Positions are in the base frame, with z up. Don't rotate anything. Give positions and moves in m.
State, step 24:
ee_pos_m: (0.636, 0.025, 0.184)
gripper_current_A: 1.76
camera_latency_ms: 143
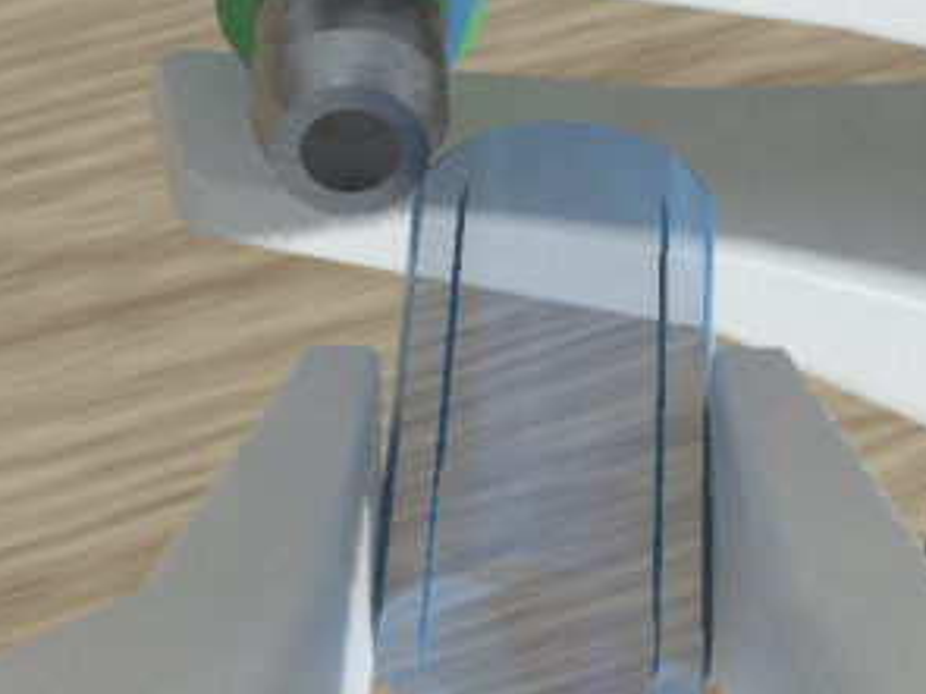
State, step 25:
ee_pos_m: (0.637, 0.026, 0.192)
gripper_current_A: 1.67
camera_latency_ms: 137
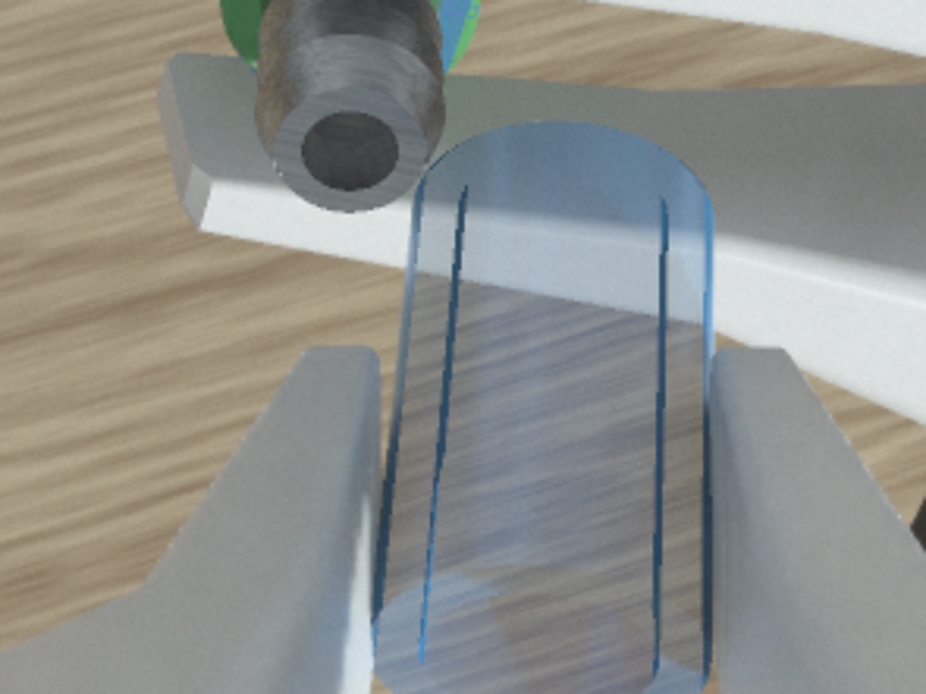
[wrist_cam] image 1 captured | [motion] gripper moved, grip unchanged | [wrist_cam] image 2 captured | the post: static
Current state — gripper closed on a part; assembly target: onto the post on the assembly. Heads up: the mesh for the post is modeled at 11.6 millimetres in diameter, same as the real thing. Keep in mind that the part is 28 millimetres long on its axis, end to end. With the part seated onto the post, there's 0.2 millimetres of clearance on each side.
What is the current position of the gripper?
(0.637, 0.026, 0.192)
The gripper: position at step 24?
(0.636, 0.025, 0.184)
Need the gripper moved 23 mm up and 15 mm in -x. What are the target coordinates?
(0.622, 0.026, 0.215)
